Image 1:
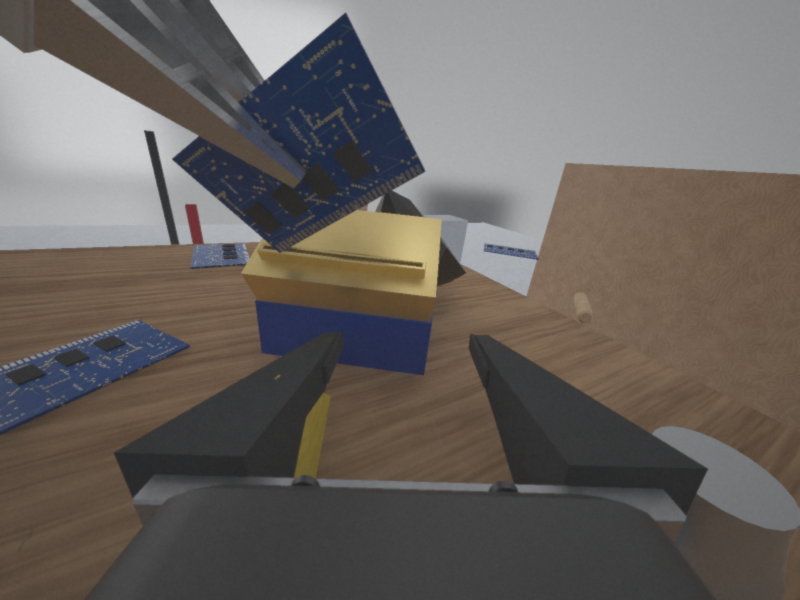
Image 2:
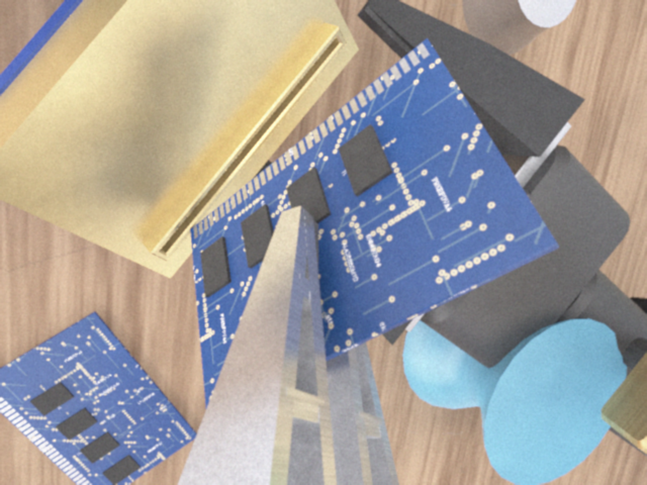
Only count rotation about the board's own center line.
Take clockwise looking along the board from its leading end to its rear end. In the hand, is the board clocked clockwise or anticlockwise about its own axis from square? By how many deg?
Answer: clockwise, 10.2°
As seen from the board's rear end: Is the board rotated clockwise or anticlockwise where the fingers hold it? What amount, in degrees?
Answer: anticlockwise, 10.2°
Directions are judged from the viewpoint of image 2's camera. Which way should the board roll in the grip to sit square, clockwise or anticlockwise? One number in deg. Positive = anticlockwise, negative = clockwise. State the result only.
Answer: -10.2
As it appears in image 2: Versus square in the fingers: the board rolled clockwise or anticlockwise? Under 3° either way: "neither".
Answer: anticlockwise
